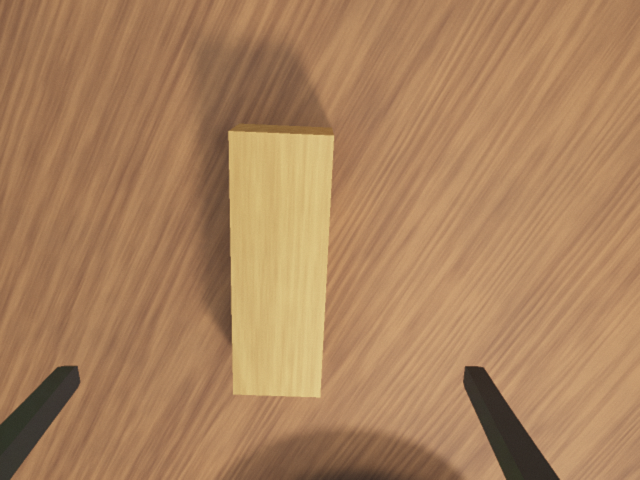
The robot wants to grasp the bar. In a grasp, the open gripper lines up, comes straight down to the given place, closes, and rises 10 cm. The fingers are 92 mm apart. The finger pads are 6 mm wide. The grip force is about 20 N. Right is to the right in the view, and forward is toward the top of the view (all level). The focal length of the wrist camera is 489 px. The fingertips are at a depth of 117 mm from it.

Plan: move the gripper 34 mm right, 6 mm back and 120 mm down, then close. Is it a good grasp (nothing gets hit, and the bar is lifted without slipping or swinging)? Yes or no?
No

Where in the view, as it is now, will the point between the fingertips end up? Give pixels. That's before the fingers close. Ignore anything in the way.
(366, 236)

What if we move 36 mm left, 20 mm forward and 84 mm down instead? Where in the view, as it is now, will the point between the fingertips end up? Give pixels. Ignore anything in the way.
(195, 202)

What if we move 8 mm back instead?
(273, 402)

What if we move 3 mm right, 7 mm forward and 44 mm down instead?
(291, 275)

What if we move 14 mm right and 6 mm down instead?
(330, 360)
